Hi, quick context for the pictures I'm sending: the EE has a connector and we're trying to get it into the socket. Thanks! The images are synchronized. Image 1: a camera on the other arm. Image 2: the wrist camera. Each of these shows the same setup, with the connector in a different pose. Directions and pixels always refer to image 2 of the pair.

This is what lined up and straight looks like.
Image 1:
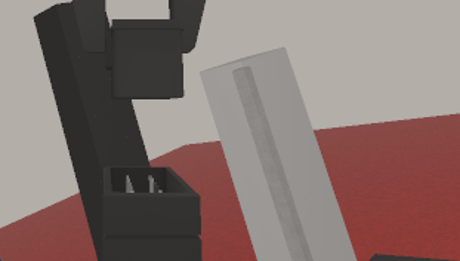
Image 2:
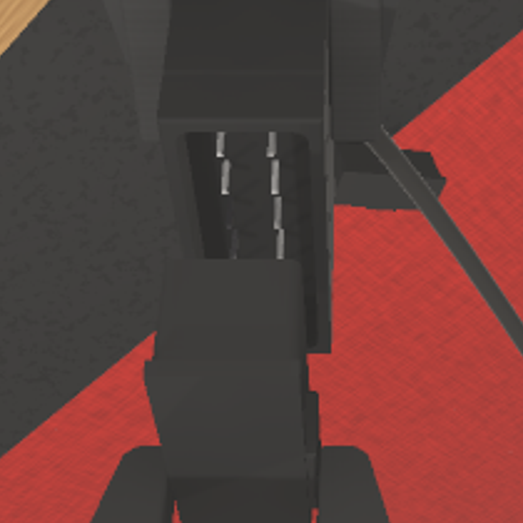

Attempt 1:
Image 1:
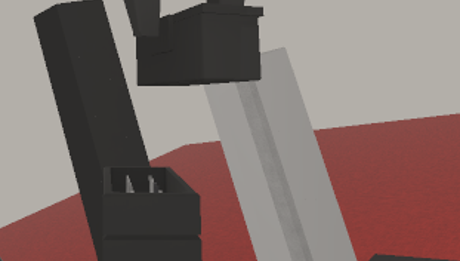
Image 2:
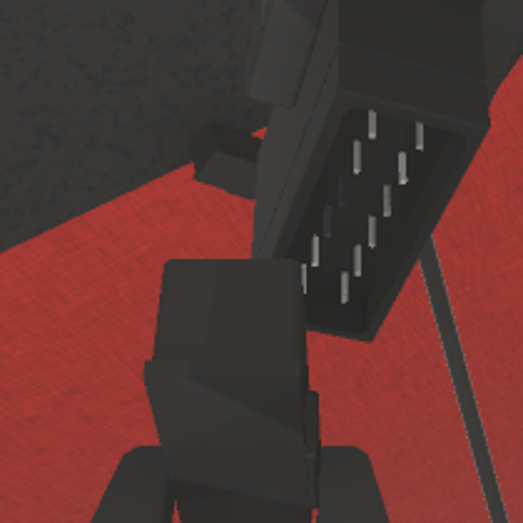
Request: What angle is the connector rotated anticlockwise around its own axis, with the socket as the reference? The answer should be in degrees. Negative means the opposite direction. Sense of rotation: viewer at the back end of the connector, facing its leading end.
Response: 18
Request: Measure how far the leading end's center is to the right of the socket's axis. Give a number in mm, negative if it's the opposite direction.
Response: -12.9
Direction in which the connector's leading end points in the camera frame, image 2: [0.00, -0.84, 0.55]

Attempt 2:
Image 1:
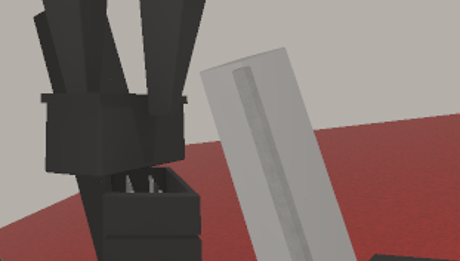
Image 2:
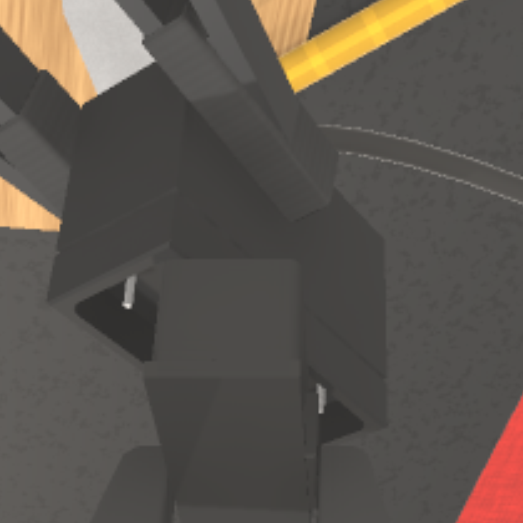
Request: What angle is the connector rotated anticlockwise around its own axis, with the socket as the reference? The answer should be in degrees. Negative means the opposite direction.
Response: -34
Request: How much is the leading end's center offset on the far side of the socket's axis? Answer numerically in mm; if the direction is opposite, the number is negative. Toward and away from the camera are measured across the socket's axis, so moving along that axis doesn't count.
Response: -5.3
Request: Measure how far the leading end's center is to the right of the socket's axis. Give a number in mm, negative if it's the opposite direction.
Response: 2.0
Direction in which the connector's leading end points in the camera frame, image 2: [0.00, -0.84, 0.55]

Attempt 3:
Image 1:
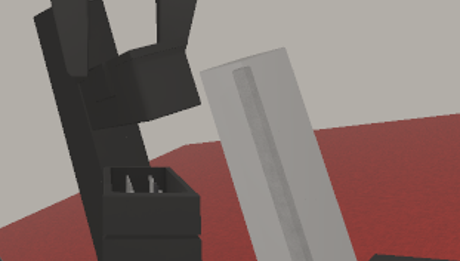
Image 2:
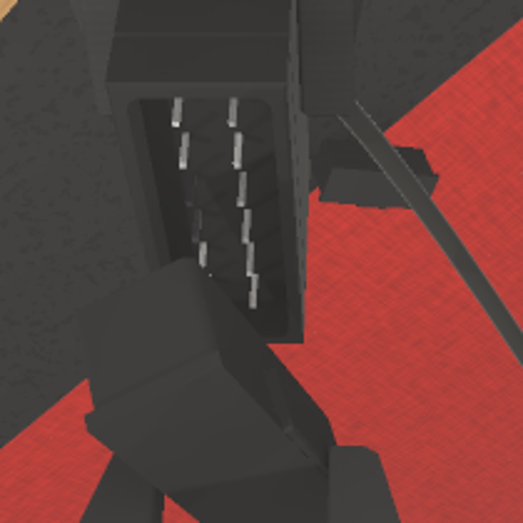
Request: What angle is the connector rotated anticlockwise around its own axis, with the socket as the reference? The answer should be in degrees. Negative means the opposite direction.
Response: 21
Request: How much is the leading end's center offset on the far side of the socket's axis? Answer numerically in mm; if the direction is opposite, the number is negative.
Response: 9.5
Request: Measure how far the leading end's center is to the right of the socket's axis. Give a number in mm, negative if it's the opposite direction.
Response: 1.1
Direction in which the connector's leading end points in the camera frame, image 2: [-0.28, -0.80, 0.54]

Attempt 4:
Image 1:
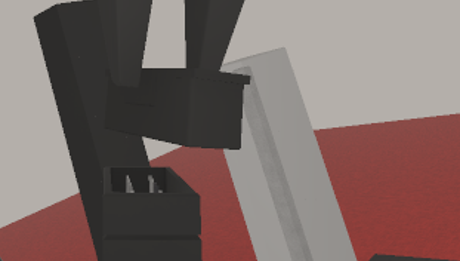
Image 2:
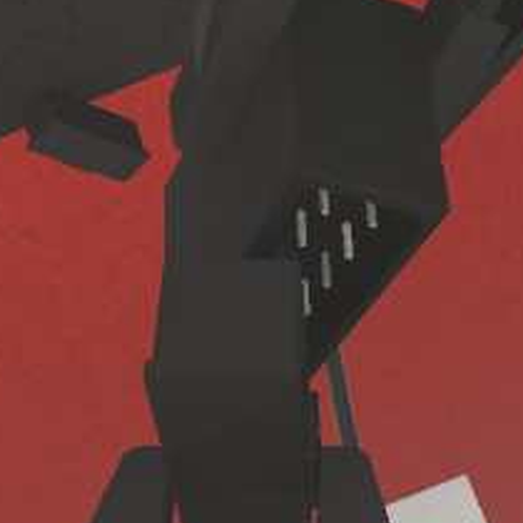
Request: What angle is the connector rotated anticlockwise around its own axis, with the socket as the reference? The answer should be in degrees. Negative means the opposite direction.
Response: 27
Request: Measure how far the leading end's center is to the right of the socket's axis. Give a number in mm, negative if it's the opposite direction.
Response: -6.1
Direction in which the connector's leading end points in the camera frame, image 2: [0.00, -0.84, 0.55]
